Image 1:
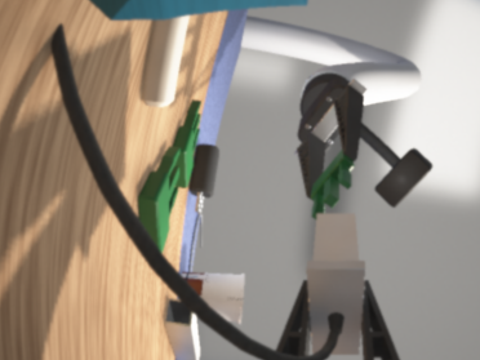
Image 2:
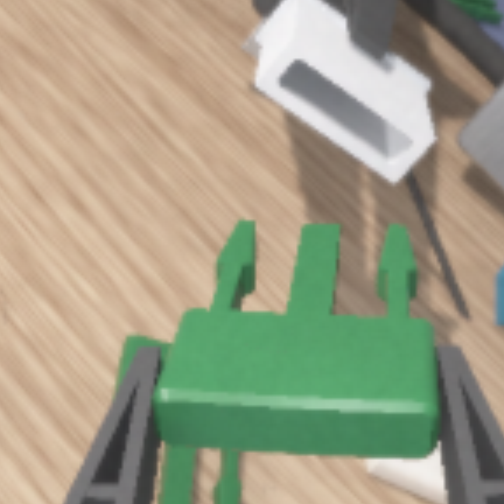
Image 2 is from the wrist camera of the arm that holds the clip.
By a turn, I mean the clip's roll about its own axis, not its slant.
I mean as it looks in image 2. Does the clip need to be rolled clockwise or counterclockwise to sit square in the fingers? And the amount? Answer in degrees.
counterclockwise, 0.2°
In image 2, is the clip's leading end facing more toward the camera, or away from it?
away
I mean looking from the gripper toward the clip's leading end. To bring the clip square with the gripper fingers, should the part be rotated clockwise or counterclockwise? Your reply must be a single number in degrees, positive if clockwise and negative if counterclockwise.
-0.2
